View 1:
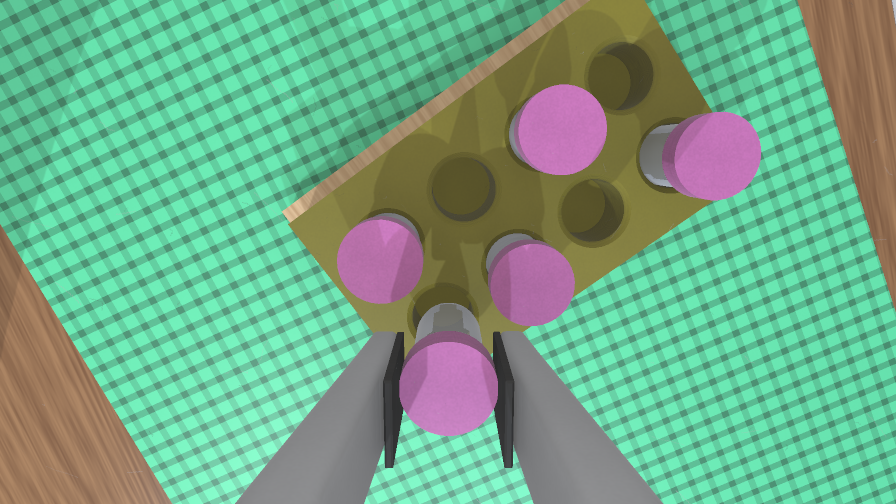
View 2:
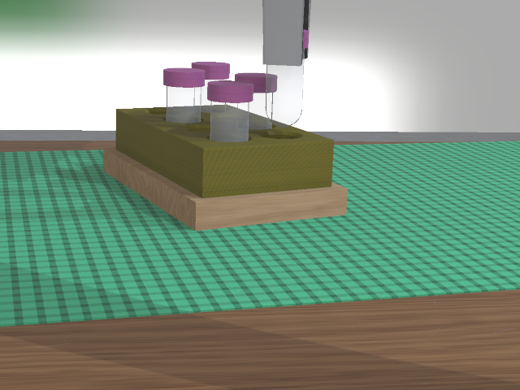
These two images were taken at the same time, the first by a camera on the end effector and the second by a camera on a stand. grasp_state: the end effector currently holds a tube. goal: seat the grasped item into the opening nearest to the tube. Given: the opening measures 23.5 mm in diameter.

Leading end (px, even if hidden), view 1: (448, 325)
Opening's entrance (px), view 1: (443, 317)
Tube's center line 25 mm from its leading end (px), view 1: (448, 348)
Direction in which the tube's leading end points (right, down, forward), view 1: [0.00, -0.17, 0.99]
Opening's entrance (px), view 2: (280, 134)
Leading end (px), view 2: (283, 126)
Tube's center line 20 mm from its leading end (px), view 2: (284, 93)
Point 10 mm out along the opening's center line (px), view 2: (280, 118)
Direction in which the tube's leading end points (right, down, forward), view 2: [-0.02, 0.96, 0.26]
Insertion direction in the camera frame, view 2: [-0.03, 0.97, 0.24]
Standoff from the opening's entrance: 5.0 mm
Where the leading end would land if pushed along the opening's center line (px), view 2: (283, 134)
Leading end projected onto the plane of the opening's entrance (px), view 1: (448, 321)

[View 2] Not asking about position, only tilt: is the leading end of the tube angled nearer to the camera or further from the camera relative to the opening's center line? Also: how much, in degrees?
1° further

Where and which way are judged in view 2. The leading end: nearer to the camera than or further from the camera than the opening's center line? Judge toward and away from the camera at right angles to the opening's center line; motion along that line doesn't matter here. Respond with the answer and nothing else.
Further
